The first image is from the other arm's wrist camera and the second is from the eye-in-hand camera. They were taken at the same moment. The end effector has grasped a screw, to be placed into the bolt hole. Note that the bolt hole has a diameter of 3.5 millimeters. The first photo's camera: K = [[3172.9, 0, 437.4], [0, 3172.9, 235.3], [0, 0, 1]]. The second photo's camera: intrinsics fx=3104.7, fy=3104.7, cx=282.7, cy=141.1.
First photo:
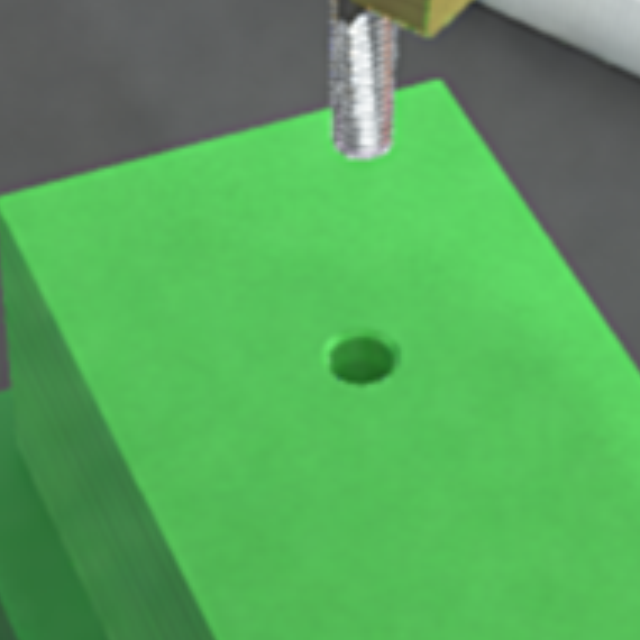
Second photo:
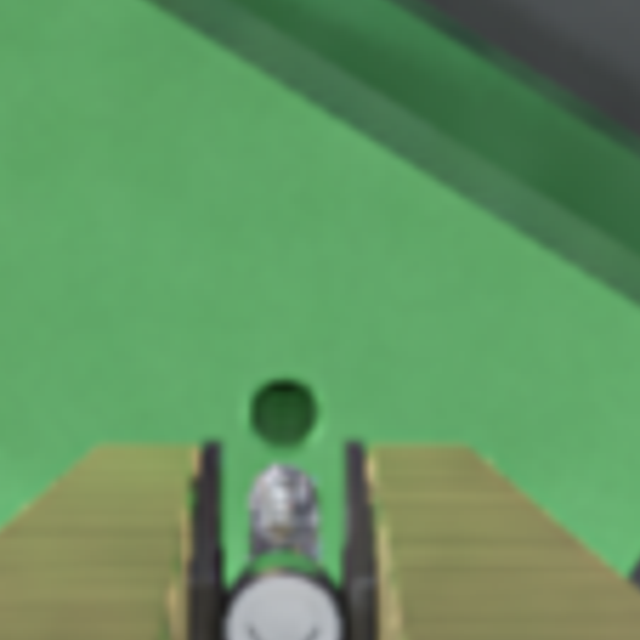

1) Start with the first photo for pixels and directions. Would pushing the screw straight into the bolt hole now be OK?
Yes. It's lined up and straight, so guide it straight in.
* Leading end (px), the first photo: (362, 140)
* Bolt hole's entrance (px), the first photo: (361, 356)
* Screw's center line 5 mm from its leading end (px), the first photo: (363, 59)
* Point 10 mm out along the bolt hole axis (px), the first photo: (363, 211)
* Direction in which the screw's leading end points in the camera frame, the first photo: [-0.03, 0.73, 0.69]
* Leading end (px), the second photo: (284, 495)
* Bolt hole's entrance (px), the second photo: (284, 414)
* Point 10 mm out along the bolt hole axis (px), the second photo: (284, 470)
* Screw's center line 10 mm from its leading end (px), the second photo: (283, 563)
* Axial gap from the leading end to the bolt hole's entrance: 14.7 mm
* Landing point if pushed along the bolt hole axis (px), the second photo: (284, 410)
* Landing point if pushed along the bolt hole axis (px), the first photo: (358, 359)
